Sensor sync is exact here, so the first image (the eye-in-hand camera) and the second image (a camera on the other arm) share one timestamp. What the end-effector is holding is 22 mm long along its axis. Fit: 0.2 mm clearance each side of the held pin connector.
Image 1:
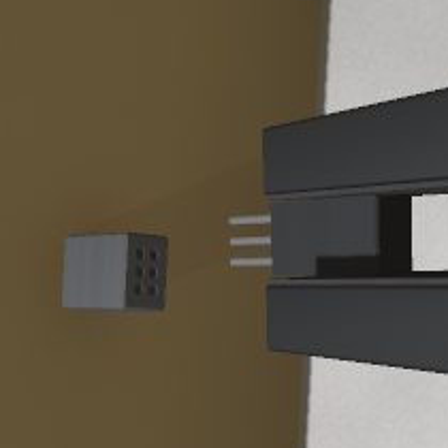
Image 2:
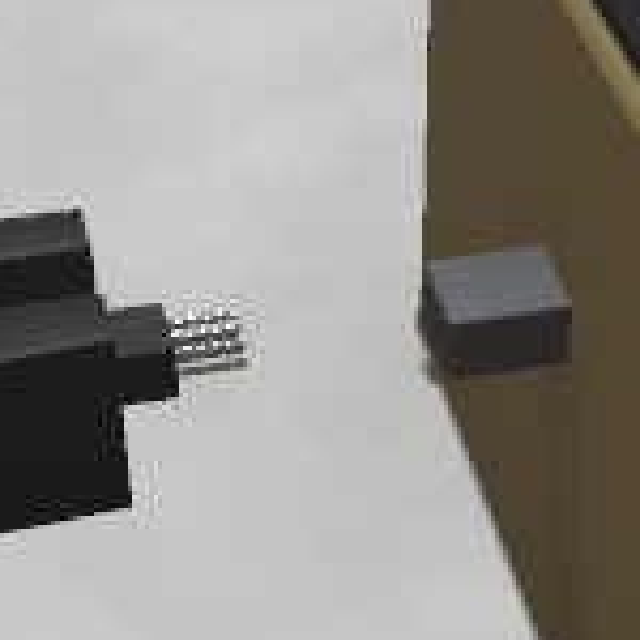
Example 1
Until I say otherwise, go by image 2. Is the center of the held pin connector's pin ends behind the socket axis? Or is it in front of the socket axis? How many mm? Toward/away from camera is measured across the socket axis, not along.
in front, 5.7 mm
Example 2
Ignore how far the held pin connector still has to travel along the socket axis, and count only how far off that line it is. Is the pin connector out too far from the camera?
No
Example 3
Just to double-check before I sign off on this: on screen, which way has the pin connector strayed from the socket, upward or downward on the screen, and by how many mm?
Upward, 1.3 mm
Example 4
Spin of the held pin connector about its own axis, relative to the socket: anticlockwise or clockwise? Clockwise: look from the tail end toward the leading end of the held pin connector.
anticlockwise
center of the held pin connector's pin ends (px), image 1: (240, 241)
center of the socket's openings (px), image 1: (146, 272)
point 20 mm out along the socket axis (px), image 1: (255, 270)
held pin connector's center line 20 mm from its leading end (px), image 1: (378, 235)
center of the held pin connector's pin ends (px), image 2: (241, 338)
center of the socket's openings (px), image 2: (435, 321)
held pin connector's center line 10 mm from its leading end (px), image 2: (145, 353)
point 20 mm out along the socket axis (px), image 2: (252, 349)
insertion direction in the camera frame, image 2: [0.99, -0.16, 0.06]
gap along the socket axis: 21.7 mm
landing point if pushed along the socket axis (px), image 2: (445, 307)
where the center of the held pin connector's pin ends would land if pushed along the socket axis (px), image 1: (121, 246)
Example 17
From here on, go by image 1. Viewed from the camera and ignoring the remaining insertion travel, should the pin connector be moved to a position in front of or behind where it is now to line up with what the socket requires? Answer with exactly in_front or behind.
behind
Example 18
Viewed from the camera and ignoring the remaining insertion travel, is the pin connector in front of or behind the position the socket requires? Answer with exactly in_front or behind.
in_front
